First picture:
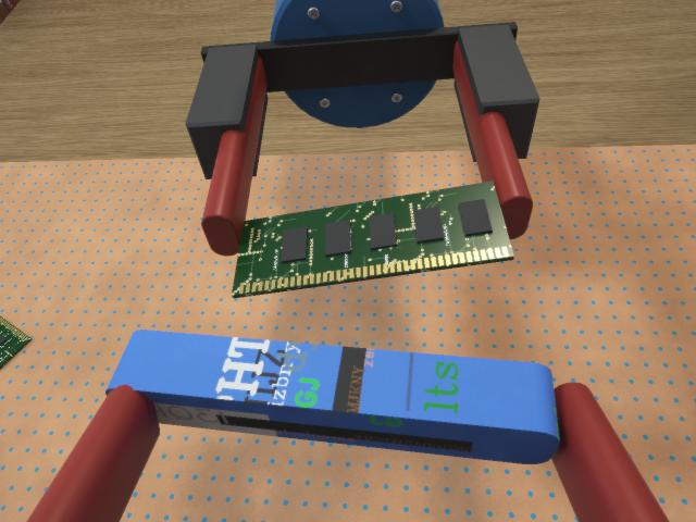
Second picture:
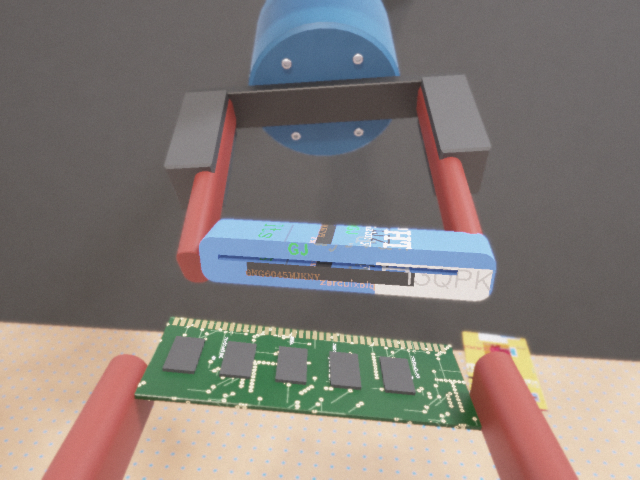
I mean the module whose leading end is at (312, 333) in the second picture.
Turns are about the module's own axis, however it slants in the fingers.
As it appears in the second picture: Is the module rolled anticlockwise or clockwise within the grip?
clockwise
